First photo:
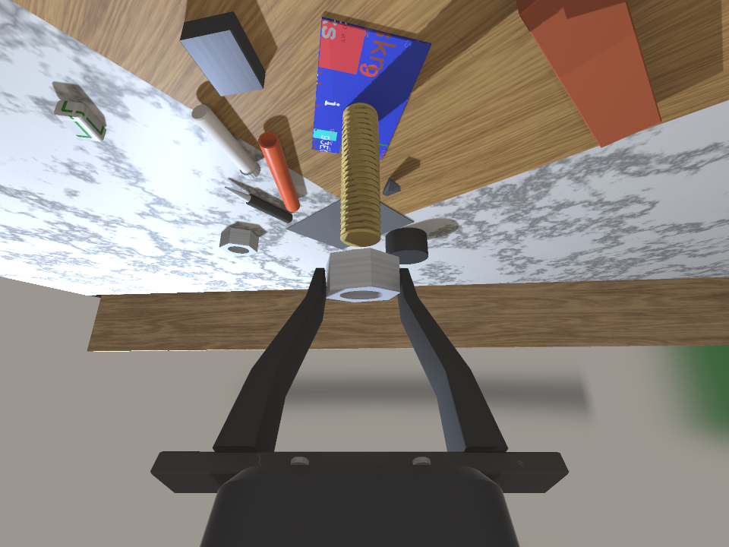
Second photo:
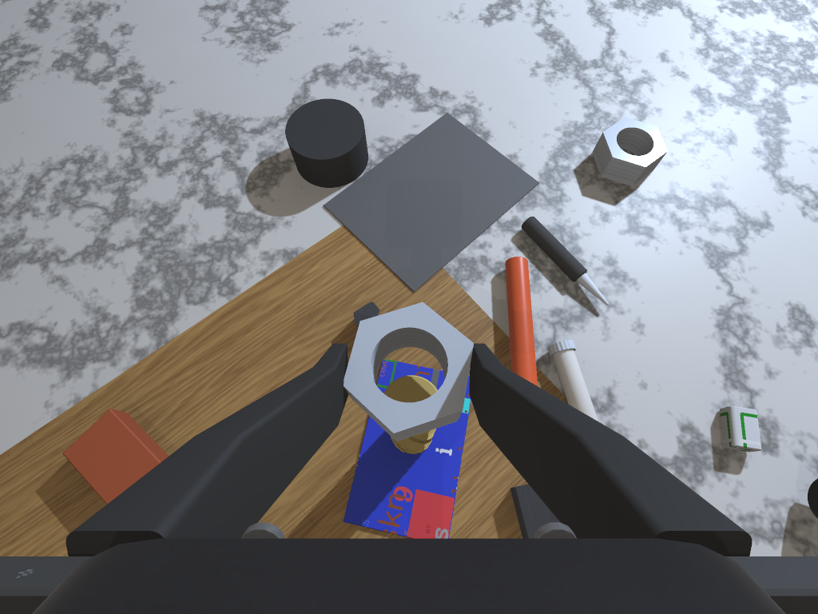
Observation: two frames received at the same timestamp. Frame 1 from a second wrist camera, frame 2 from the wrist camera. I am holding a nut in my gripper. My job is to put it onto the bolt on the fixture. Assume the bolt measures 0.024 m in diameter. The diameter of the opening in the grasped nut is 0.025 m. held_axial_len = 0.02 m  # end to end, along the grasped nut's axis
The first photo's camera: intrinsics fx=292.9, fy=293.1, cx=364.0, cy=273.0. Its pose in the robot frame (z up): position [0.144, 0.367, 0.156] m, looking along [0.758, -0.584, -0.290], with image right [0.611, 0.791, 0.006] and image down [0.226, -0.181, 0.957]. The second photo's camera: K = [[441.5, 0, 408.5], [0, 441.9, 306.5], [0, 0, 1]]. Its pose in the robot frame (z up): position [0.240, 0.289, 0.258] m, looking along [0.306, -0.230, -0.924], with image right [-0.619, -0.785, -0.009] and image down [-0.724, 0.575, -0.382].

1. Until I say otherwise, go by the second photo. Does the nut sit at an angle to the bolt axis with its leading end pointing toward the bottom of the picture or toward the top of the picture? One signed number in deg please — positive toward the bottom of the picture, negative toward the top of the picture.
1.2
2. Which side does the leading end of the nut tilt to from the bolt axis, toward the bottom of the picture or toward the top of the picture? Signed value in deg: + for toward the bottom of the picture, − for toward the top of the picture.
1.2
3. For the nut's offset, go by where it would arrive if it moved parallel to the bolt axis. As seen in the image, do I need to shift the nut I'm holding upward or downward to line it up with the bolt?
downward
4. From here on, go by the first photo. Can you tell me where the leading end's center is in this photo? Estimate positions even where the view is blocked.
(361, 260)
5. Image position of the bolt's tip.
(360, 239)
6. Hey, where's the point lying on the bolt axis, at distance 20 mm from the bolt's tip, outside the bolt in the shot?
(360, 273)
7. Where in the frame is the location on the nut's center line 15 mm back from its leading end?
(361, 286)
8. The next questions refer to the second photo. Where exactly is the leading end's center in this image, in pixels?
(410, 379)
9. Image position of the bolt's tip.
(411, 404)
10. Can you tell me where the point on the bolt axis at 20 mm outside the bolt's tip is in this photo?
(411, 394)
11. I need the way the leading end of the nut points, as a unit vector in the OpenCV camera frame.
[0.02, 0.40, 0.92]
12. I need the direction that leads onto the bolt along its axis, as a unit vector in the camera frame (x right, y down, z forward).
[0.01, 0.38, 0.92]
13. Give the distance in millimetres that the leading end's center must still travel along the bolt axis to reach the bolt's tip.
10.1 mm
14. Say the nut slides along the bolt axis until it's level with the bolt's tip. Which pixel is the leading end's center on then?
(410, 385)
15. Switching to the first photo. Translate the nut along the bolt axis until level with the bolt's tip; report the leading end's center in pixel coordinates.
(361, 244)
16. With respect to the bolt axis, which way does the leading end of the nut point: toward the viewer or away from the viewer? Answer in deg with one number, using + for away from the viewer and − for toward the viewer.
-1.2
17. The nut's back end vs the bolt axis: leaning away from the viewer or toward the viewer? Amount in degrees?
1.2° away
